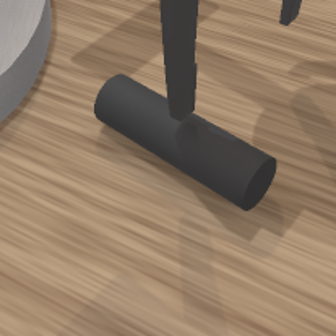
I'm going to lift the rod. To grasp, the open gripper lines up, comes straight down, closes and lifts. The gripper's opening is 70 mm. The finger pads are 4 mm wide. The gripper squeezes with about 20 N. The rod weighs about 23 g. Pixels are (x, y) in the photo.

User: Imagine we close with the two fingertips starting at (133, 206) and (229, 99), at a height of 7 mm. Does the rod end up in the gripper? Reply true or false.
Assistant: true
